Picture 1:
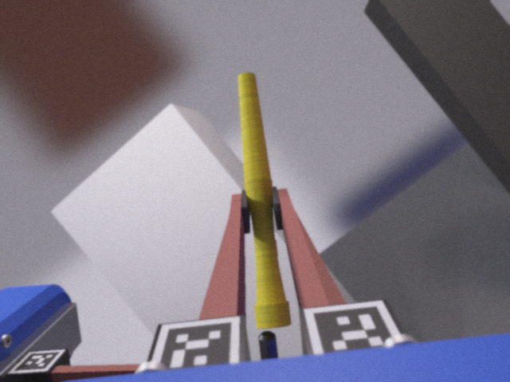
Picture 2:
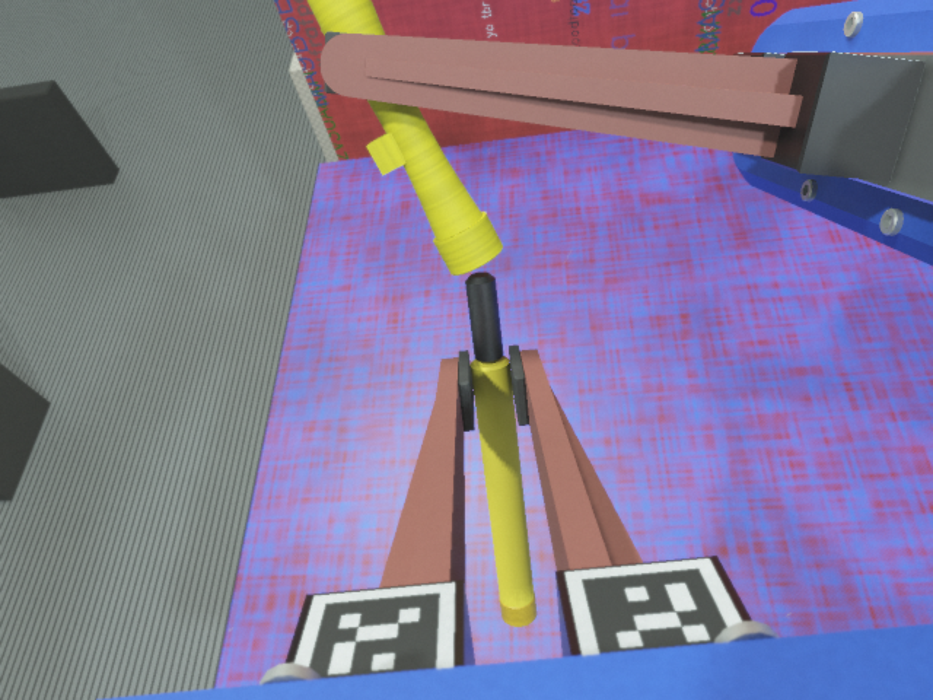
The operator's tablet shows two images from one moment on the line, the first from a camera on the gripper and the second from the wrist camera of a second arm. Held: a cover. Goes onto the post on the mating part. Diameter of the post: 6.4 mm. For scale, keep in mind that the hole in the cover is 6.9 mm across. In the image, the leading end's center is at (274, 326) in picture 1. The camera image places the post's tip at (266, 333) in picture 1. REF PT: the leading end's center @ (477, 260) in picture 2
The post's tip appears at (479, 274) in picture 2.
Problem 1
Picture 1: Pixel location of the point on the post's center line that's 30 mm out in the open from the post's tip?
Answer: (257, 252)

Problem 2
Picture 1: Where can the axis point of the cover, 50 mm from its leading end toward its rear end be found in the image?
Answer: (259, 191)

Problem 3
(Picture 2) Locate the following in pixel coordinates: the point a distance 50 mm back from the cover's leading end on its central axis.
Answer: (355, 33)

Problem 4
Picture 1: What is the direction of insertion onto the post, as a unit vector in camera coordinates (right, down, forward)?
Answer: [0.11, 0.99, 0.13]

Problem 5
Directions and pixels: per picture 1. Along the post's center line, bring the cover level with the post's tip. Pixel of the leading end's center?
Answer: (274, 332)

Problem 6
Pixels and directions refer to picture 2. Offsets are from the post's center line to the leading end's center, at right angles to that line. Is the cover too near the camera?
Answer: No

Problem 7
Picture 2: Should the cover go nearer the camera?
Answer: Yes

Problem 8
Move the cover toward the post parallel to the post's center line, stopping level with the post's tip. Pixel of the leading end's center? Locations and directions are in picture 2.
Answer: (478, 271)

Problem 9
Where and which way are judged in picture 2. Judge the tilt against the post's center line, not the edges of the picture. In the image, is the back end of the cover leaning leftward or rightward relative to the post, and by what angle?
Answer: Leftward, 21°

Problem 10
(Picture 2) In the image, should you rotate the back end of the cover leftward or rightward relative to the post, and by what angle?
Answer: Rightward, 21°

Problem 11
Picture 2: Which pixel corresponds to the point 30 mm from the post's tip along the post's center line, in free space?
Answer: (462, 126)

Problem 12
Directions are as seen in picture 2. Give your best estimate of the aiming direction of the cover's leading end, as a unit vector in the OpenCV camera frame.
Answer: [0.47, 0.82, 0.32]
